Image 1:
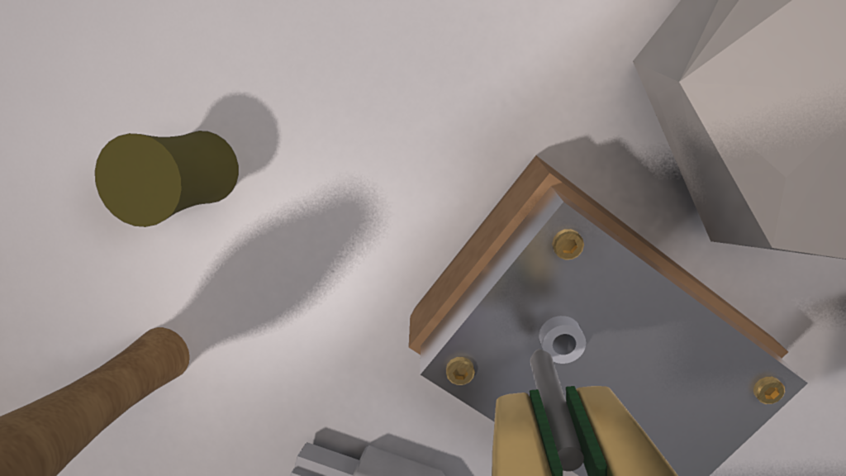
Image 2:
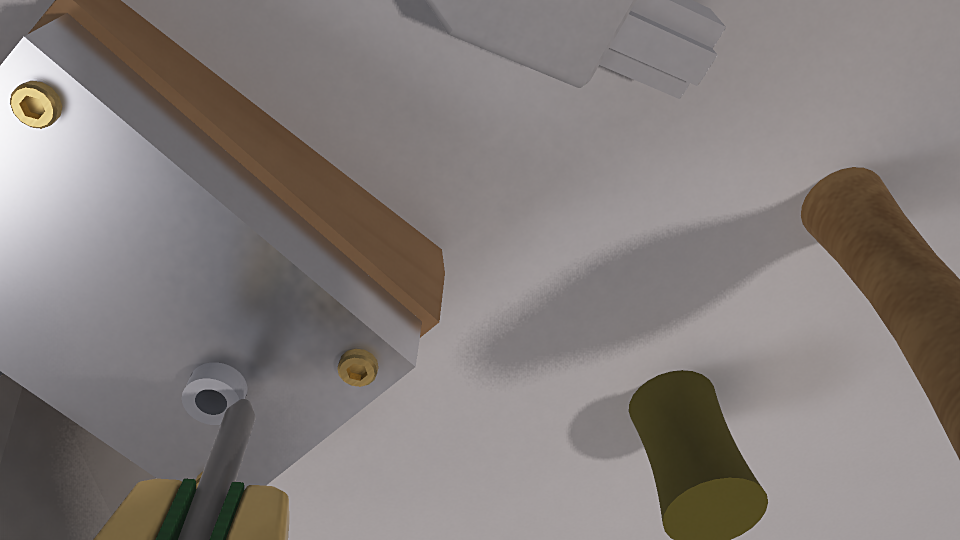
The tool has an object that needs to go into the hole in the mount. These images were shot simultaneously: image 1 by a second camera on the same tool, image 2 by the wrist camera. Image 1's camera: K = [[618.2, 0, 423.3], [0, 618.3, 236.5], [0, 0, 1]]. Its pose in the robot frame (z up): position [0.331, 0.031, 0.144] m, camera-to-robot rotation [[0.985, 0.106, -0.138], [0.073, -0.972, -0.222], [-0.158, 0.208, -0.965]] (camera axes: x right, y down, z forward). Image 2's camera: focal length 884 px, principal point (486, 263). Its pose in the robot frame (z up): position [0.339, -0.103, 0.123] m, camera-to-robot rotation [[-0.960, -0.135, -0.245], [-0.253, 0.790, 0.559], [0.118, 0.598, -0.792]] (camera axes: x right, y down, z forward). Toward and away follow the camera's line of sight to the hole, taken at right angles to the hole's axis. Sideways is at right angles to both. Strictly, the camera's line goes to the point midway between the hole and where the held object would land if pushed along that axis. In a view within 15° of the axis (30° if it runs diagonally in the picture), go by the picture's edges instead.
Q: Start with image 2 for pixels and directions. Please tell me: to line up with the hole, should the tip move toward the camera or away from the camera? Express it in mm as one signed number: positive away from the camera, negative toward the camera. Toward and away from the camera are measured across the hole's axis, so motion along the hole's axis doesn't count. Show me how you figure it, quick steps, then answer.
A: Image 2: tip at (244, 404), hole at (211, 402)
Image 1: tip at (539, 354), hole at (564, 344)
Let g be the gap along the axis, d the offset away from image 2's camera, and s the offset to the right in image 2
s ≈ 4.1 mm
In image 2 it looks -1.3 mm out along the axis: 0.66 g + 0.75 d - 0.02 s = -1.3
In image 1 it looks -0.1 mm out along the axis: 0.52 g - 0.65 d - 0.56 s = -0.1
Solving: g = 1.0 mm, d = -2.5 mm
So: +2.5
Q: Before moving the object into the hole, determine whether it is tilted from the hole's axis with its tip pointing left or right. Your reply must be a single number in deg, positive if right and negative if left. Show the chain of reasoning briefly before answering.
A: Tip at (244, 404)
20 mm back along its center line: (205, 515)
If it were straight, that would be at (199, 514)
The difference has a component of 6.6 px right
At about 8.92 px/mm, that's 6.6 / 8.92 = 0.7 mm
Its back end leans asin(0.7 / 20) = 2° that way, so its tip points left
So: -2
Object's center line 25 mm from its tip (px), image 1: (563, 440)
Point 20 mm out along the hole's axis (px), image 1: (592, 408)
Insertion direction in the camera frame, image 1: [0.00, -0.32, 0.95]
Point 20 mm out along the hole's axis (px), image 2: (161, 509)
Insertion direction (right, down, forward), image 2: [0.02, -0.48, 0.88]
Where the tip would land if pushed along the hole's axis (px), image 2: (246, 399)
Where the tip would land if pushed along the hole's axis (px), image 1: (538, 351)
